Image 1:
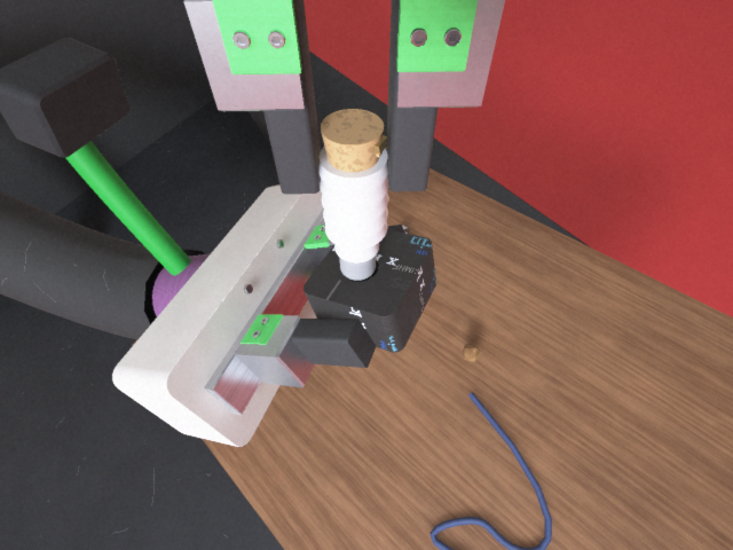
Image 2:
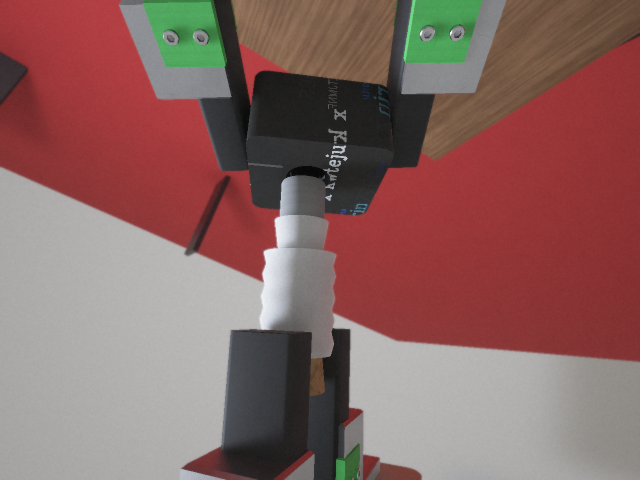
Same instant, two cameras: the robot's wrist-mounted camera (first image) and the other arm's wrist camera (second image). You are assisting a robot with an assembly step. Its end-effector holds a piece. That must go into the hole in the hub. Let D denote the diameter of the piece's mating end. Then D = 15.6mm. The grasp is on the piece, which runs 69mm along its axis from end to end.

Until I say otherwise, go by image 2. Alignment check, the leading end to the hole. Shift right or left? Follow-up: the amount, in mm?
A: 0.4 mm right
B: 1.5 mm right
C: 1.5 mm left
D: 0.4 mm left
B
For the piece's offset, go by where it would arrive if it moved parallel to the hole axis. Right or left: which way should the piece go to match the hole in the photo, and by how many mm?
Right, 1.5 mm
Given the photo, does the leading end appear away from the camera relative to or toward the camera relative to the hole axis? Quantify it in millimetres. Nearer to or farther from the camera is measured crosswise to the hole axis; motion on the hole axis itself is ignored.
toward, 0.6 mm
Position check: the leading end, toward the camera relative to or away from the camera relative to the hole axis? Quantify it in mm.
toward, 0.6 mm
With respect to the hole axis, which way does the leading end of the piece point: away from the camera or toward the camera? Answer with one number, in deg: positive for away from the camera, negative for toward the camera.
-12
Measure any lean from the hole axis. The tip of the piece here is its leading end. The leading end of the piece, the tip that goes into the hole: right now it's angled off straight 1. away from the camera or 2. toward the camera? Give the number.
2
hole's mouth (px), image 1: (361,268)
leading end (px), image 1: (357,267)
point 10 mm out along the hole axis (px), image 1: (356,252)
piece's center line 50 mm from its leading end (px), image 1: (354,176)
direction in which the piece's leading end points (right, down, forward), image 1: [-0.01, 0.61, 0.80]
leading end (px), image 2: (303,183)
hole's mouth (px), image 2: (308,179)
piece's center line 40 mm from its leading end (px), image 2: (298,296)
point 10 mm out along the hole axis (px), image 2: (307,203)
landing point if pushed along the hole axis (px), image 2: (304,177)
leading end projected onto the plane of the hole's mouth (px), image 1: (359,270)
